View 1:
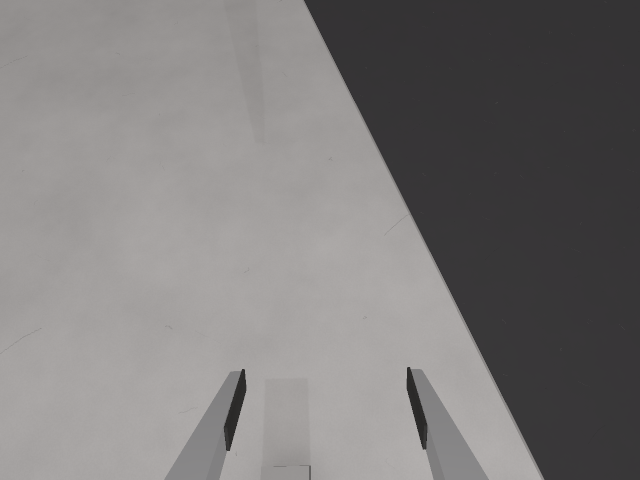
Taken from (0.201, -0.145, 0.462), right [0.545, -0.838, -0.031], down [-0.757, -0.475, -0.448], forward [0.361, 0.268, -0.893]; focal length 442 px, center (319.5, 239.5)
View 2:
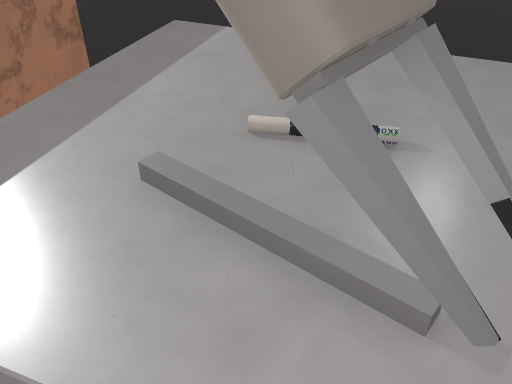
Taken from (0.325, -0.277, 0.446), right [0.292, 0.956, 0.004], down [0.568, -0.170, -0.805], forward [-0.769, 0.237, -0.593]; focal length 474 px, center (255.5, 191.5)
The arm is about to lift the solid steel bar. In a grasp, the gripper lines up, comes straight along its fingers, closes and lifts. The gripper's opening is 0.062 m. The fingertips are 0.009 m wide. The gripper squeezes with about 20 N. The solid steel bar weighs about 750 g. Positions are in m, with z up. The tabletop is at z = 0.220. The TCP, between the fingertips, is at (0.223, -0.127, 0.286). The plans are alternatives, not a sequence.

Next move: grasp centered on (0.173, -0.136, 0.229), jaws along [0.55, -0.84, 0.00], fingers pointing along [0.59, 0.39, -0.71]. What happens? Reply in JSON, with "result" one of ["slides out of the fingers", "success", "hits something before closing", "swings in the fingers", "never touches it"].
{"result": "swings in the fingers"}

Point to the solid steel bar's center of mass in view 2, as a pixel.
(265, 226)

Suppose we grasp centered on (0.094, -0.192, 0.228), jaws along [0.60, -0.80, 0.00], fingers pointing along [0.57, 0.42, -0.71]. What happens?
It's held firmly, and lifts cleanly.

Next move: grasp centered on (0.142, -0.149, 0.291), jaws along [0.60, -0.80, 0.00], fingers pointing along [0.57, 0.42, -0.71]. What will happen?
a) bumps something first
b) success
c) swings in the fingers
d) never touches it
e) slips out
d

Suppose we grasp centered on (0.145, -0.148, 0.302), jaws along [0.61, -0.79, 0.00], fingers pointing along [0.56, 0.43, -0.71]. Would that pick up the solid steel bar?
No.

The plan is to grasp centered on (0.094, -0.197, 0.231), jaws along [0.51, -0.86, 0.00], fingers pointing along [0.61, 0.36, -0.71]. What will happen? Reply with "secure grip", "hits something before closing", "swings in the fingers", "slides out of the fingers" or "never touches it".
secure grip

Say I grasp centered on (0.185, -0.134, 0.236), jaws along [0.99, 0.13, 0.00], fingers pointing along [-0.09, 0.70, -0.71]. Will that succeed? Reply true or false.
false
